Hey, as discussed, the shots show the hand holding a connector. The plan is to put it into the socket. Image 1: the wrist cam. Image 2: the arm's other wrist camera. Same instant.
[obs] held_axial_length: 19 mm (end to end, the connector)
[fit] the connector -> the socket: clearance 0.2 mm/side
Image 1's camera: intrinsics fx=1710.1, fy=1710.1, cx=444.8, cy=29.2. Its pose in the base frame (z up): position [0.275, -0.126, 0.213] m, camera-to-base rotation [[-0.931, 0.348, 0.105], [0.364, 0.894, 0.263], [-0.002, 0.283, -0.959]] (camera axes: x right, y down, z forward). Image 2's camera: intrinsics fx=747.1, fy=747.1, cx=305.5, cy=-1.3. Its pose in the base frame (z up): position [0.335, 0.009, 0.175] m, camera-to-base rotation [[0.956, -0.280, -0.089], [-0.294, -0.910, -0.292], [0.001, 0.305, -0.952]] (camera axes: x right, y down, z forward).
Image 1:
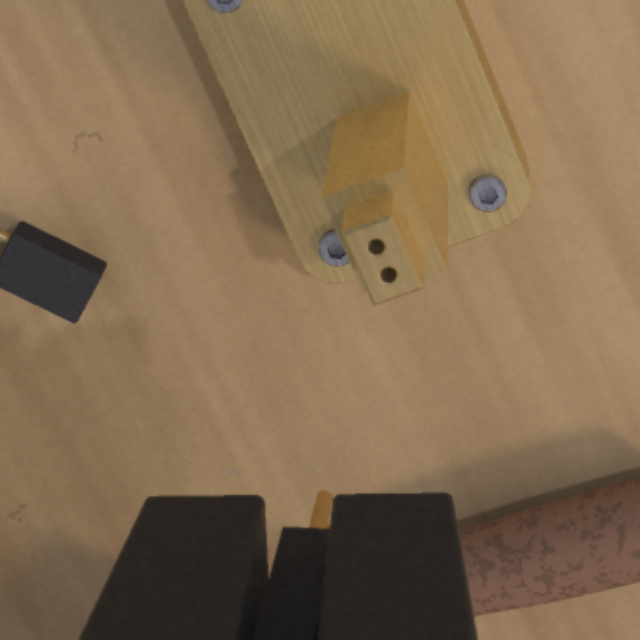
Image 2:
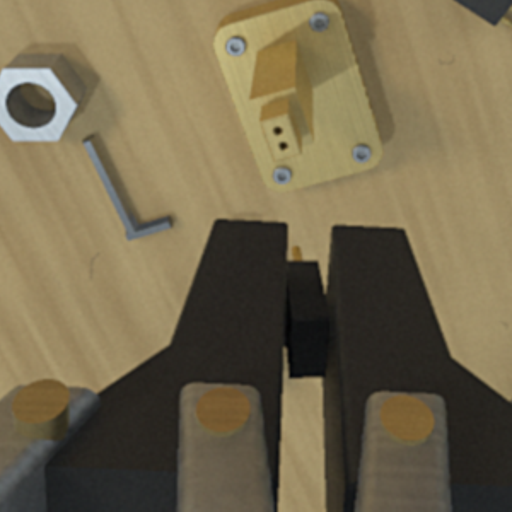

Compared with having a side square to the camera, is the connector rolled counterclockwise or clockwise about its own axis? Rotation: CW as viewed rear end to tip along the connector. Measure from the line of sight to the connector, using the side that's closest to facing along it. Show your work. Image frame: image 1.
Across its tip, its midline runs from (318, 513) to (333, 513)
Square to the camera, that would run from (318, 511) to (333, 515)
So it's rolled about 13° counterclockwise
=> Counterclockwise
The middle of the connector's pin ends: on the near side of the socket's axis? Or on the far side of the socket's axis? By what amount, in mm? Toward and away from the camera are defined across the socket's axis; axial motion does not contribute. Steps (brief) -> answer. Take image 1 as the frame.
Image 1: tip at (325, 513), socket at (382, 261)
Image 2: tip at (295, 261), socket at (280, 139)
Let g be the gap along the axis, d the offset away from image 1's camera, and s the offset to the right in image 1
s ≈ -2.7 mm
In image 1 it looks 21.4 mm out along the axis: 0.41 g + 0.91 d + 0.02 s = 21.4
In image 2 it looks 16.9 mm out along the axis: 0.48 g - 0.87 d - 0.1 s = 16.9
Solving: g = 42.6 mm, d = 4.4 mm
=> 4.4 mm to the far side
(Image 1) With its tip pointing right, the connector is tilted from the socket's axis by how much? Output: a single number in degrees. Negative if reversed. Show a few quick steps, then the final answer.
Tip at (325, 513)
10 mm back along its center line: (306, 596)
If it were straight, that would be at (317, 583)
The difference has a component of 9.5 px left
At about 12.67 px/mm, that's 9.5 / 12.67 = 0.7 mm
Its rear end leans asin(0.7 / 10) = 4° that way, so its tip points right
=> 4
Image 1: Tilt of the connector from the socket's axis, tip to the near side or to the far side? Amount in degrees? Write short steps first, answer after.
If it were straight, the connector would be seen about 32° from end-on
It's seen about 40° from end-on
Its rear end leans 40 - 32 = 8° to the far side, so its tip points to the near side
=> 8° to the near side
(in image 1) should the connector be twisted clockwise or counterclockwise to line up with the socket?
counterclockwise
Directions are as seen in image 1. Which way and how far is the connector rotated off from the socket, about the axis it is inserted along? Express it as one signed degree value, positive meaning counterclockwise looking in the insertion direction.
-20°
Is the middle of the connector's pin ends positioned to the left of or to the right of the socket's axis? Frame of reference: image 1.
Left
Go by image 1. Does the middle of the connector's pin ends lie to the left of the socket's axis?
Yes
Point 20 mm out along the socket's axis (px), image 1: (374, 347)
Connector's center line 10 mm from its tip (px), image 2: (302, 302)
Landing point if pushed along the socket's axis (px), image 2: (298, 122)
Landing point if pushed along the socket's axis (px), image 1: (353, 295)
